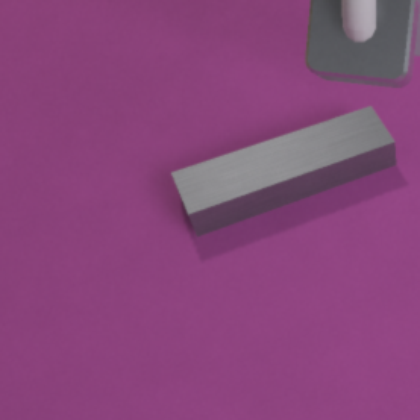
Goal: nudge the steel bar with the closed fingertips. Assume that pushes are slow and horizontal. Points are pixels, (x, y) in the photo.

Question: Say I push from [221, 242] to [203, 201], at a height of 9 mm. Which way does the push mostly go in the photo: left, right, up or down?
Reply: up

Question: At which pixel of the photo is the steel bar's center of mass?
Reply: [287, 168]

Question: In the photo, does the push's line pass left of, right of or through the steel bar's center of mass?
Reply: Left of it

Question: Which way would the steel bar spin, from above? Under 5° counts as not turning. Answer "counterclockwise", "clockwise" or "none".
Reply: clockwise
